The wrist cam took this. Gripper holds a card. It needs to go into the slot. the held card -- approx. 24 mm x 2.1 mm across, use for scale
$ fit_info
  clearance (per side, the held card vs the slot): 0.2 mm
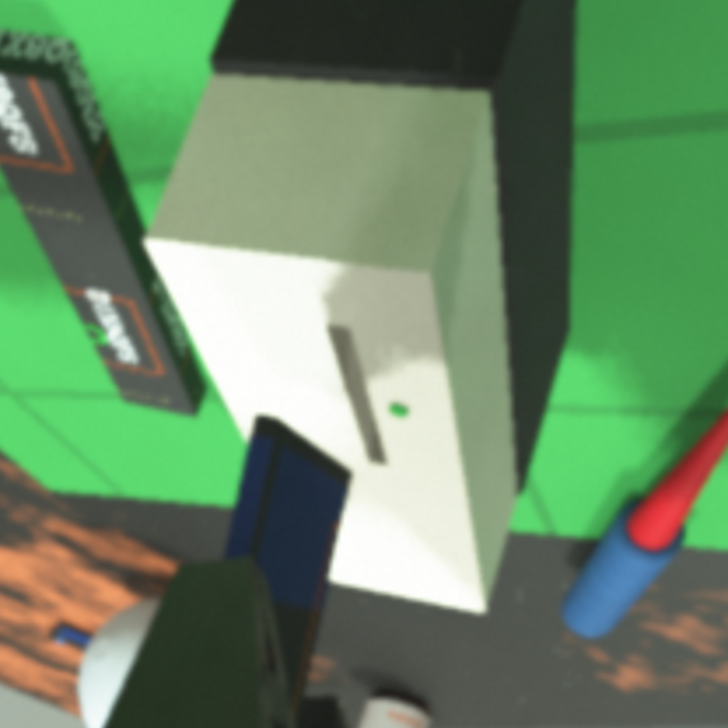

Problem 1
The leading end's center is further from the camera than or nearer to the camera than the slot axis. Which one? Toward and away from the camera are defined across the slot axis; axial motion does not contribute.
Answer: Nearer
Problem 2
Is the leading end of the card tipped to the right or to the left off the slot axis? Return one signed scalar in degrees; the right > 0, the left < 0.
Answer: -6
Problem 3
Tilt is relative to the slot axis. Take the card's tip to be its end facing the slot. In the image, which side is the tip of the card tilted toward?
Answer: Left
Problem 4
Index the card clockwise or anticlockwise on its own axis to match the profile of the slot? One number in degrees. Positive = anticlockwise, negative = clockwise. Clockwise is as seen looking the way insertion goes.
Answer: 0
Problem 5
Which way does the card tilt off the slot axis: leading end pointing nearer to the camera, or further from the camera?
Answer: Nearer
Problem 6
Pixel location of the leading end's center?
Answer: [310, 444]
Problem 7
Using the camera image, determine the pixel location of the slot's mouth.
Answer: [360, 402]
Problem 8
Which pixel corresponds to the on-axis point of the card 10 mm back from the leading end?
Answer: [286, 553]
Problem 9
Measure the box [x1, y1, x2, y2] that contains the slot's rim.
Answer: [323, 323, 389, 466]
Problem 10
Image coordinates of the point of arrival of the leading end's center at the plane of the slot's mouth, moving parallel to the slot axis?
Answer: [338, 362]
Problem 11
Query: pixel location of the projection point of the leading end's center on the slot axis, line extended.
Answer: [334, 480]
